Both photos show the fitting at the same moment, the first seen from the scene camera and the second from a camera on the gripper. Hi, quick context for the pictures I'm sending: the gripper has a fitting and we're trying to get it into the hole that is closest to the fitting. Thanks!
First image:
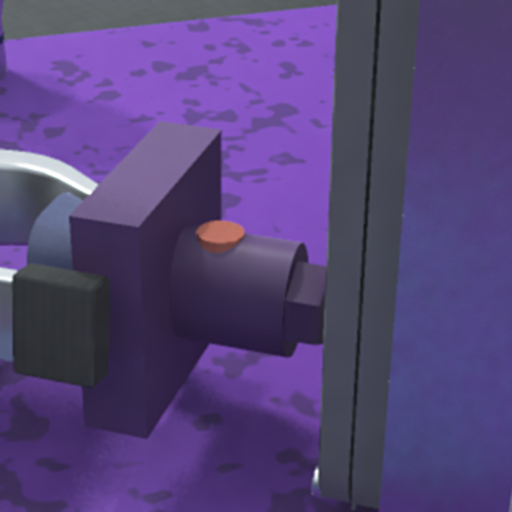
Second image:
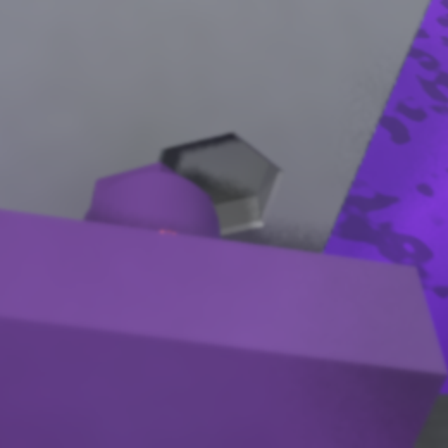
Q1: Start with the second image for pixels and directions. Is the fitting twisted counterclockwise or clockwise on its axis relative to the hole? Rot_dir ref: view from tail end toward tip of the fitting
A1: Counterclockwise
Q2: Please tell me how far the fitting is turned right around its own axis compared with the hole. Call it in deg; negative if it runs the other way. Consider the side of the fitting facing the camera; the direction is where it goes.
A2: -2.6
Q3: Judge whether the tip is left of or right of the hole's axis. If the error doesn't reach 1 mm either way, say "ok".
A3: Left
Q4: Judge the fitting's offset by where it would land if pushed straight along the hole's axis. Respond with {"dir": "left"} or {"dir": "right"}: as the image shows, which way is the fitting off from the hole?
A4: {"dir": "left"}
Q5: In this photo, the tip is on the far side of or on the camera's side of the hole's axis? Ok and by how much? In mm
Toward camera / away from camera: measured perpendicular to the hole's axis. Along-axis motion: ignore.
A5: 2 mm to the camera's side
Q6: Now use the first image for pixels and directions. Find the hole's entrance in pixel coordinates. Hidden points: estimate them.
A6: [347, 333]
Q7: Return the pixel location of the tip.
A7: [328, 306]
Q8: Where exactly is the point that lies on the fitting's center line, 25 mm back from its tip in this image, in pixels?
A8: [197, 284]
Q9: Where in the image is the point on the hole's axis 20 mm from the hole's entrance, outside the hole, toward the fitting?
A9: [237, 314]
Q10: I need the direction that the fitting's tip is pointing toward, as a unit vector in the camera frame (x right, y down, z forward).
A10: [0.95, 0.19, -0.26]
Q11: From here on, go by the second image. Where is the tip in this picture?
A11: [147, 211]
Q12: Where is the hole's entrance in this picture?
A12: [213, 188]
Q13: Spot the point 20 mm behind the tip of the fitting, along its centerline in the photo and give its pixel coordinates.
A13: [148, 337]
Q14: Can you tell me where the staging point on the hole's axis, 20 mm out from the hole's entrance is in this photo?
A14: [223, 306]
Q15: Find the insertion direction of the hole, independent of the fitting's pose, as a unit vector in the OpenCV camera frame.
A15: [0.00, -0.53, 0.85]
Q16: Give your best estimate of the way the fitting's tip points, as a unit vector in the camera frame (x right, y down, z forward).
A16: [0.00, -0.53, 0.85]
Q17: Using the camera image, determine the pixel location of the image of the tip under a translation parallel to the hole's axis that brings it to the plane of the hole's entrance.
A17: [147, 181]
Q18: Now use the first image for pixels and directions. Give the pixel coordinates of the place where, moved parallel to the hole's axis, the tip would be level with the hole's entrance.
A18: [358, 312]
